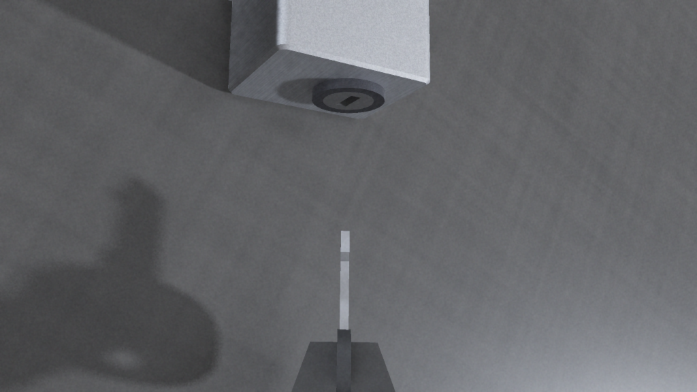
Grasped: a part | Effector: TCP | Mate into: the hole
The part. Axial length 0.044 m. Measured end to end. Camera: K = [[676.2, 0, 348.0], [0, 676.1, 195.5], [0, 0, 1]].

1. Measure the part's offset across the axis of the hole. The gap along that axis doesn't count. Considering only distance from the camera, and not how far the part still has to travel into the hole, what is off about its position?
It is too close to the camera
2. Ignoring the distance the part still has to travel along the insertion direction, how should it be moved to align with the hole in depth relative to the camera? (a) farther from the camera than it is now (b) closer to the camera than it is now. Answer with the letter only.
a
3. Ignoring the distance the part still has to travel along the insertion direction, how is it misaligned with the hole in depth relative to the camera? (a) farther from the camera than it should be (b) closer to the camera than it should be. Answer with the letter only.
b
